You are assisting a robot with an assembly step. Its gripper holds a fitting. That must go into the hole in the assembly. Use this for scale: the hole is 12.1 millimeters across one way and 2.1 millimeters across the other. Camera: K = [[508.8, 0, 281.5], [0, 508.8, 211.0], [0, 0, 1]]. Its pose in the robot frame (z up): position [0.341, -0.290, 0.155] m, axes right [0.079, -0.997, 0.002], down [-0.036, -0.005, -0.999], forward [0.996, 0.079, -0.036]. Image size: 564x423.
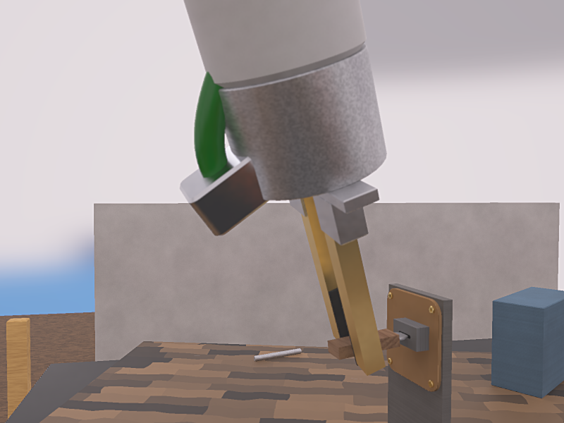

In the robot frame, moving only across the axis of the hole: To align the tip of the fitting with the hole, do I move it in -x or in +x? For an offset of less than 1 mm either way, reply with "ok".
ok
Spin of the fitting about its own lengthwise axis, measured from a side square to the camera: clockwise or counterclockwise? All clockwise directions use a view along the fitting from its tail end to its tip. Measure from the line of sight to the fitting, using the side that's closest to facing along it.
clockwise
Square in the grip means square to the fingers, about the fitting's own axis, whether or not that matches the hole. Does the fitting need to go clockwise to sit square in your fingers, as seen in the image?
Yes
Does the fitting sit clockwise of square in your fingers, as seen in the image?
No
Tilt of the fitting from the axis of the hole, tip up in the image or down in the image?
up
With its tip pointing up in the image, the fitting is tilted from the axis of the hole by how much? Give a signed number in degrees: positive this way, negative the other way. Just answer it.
+5
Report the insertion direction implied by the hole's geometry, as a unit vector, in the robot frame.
[0.43, -0.90, 0.00]
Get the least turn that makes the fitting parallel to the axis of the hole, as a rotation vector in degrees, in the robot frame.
[5, 2, 1]
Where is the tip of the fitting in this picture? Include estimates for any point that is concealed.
(404, 334)
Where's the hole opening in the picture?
(404, 334)
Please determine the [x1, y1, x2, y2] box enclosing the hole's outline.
[398, 330, 410, 339]
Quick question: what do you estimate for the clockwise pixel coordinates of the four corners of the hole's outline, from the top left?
(398, 330), (410, 335), (410, 339), (398, 333)
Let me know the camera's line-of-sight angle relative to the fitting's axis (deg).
60°
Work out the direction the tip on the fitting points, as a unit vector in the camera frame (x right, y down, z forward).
[0.94, -0.10, 0.33]
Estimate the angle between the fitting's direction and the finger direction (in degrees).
74°
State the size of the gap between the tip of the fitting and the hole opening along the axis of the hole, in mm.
0.2 mm
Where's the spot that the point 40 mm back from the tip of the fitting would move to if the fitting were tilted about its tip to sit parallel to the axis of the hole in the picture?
(345, 341)
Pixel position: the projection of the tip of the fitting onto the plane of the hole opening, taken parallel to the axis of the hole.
(404, 334)
